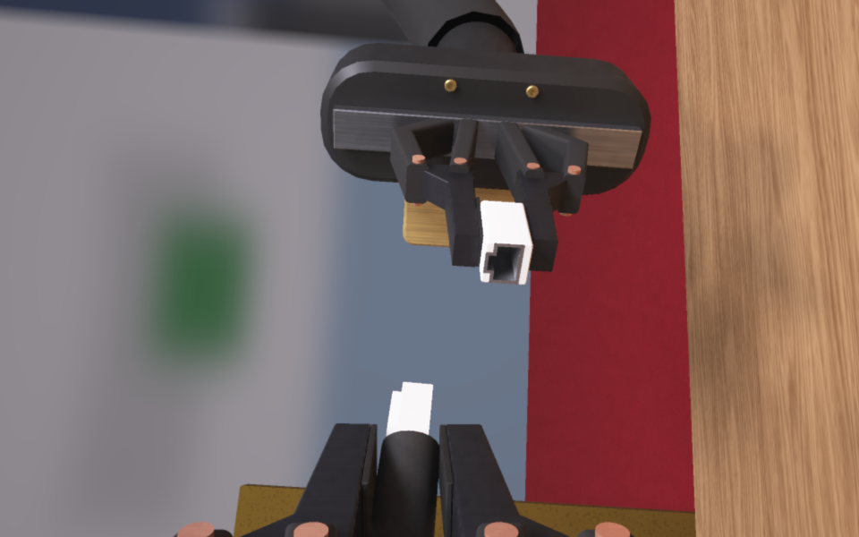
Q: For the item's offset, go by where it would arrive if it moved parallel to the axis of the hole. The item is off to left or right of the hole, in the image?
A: Left

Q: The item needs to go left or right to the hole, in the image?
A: Right

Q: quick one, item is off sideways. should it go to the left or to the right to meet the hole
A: to the right

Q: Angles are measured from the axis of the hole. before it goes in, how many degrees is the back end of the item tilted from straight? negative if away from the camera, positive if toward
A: -3°

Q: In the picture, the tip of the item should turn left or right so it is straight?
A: left

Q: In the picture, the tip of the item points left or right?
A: right

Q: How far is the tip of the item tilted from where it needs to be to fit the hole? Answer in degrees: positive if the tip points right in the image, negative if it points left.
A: +4°
